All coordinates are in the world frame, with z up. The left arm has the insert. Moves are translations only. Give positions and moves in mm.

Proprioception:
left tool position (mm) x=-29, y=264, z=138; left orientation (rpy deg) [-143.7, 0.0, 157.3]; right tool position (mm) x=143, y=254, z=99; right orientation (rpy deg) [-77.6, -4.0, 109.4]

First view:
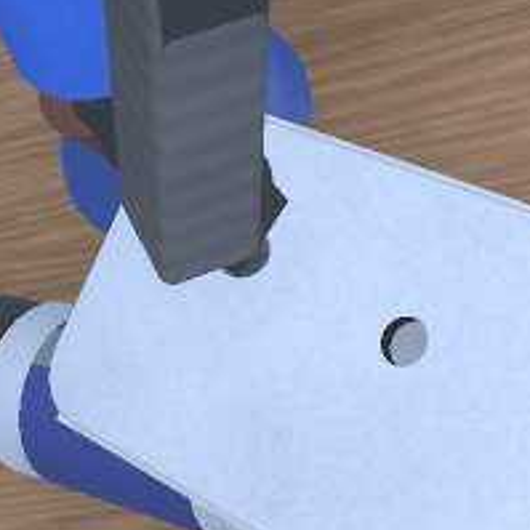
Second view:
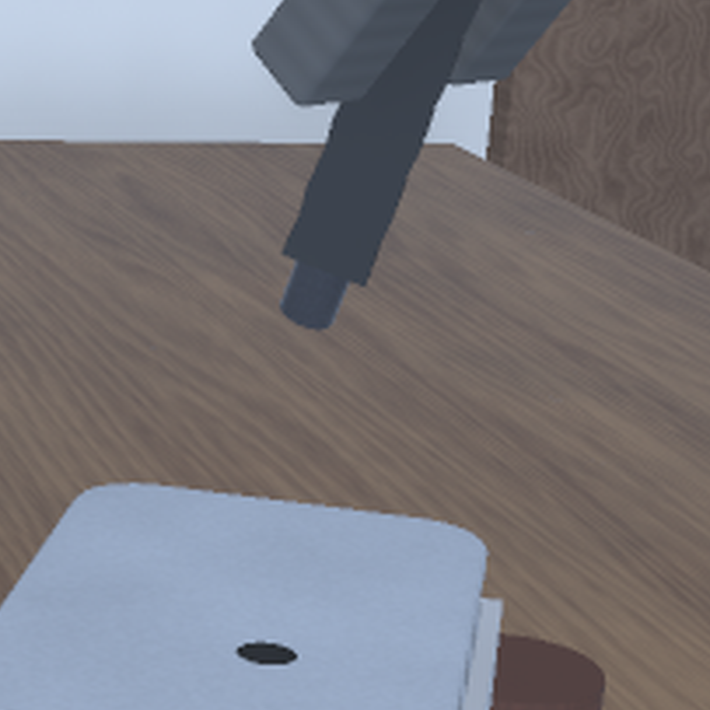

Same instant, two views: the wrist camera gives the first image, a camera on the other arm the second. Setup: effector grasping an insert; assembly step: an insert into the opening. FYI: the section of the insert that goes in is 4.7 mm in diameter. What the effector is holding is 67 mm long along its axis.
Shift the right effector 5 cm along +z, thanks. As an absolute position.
x=143, y=254, z=149

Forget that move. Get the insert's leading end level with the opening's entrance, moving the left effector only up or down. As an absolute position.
x=-29, y=264, z=108
